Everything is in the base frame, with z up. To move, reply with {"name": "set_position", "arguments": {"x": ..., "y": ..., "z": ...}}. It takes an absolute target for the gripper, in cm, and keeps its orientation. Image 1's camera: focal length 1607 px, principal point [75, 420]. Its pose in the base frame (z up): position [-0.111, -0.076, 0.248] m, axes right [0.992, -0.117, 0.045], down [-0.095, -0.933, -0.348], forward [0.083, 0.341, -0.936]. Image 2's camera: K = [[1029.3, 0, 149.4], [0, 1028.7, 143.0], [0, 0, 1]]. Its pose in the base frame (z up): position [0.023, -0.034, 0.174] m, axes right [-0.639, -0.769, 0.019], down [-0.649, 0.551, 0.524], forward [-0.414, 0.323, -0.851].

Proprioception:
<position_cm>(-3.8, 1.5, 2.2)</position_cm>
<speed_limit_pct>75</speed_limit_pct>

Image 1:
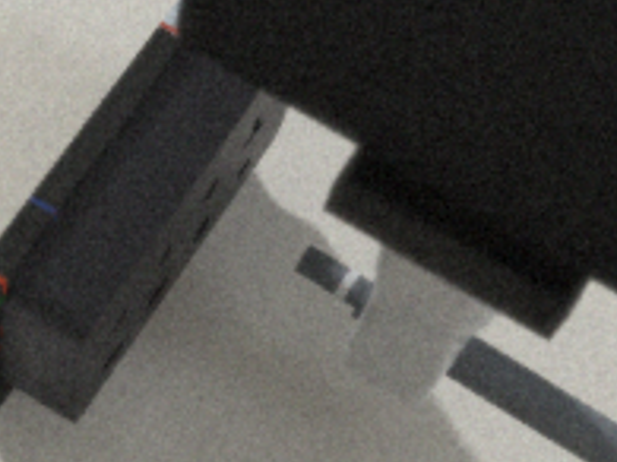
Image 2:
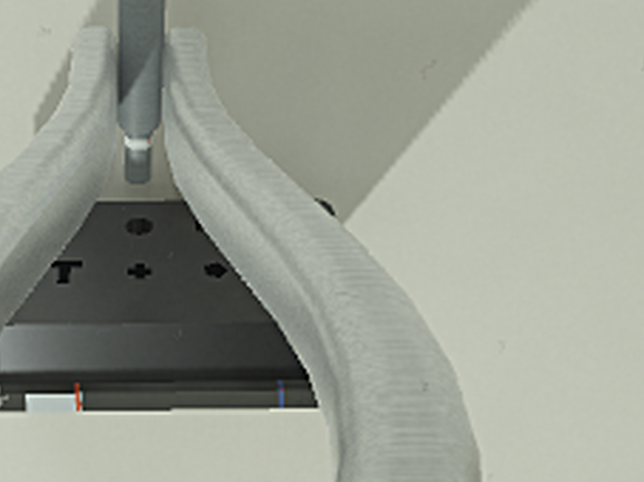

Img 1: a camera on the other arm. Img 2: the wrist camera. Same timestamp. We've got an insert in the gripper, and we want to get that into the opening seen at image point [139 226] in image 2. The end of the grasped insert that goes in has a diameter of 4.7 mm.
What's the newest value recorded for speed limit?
75%
